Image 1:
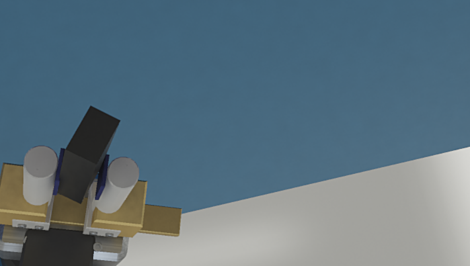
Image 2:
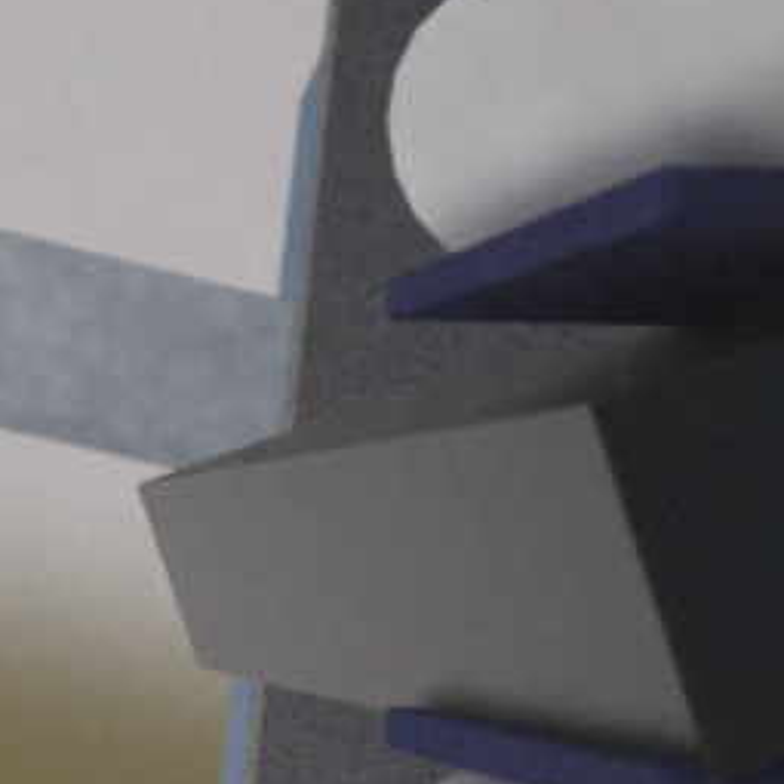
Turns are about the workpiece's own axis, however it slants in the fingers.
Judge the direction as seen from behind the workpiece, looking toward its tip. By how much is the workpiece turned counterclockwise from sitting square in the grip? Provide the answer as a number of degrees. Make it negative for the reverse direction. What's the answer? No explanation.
+19

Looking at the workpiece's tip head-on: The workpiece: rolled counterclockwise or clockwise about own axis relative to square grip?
Clockwise

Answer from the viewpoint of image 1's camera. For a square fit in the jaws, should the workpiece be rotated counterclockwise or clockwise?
Counterclockwise

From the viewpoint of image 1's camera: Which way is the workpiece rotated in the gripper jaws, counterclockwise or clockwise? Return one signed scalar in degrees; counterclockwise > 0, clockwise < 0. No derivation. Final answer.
-19
